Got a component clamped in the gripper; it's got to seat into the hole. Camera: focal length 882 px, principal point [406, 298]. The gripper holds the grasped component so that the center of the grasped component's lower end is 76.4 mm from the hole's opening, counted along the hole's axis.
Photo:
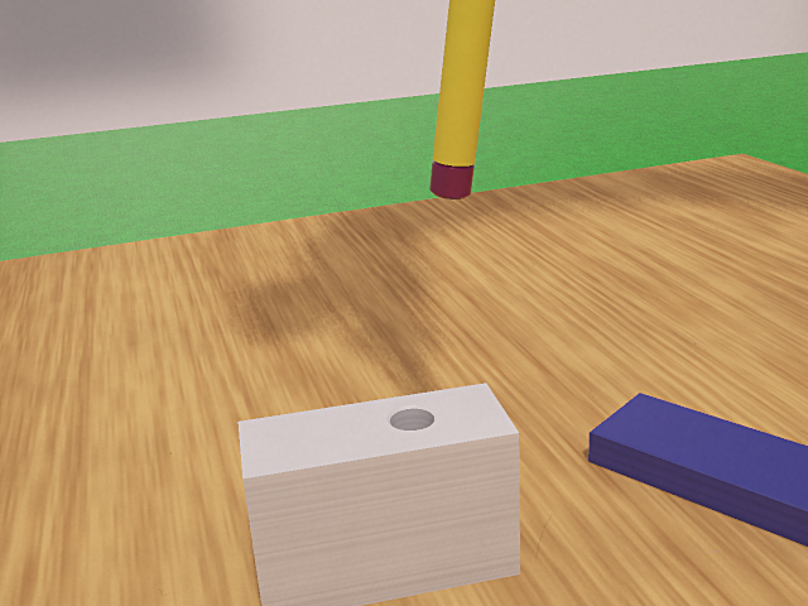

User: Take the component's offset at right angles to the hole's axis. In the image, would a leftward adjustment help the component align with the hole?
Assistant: Yes
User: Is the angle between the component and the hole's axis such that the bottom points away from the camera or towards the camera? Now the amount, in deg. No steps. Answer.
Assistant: 1° away
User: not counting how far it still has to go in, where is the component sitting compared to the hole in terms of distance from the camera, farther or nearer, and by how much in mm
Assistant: nearer, 2.0 mm
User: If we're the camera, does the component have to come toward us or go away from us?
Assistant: away from us
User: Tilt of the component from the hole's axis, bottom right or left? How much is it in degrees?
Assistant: 8° left
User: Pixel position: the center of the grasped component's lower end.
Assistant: [449, 194]
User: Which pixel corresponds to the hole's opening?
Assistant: [412, 417]
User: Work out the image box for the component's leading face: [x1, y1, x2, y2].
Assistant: [432, 188, 467, 199]
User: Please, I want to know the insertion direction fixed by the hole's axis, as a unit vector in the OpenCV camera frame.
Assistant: [0.06, 0.92, 0.38]
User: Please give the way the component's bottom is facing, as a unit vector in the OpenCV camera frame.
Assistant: [-0.09, 0.91, 0.39]
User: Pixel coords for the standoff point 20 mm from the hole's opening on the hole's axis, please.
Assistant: [408, 363]
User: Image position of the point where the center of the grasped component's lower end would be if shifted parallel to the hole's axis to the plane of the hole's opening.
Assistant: [458, 418]
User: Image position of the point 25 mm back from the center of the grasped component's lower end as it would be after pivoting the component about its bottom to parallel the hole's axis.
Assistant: [446, 109]
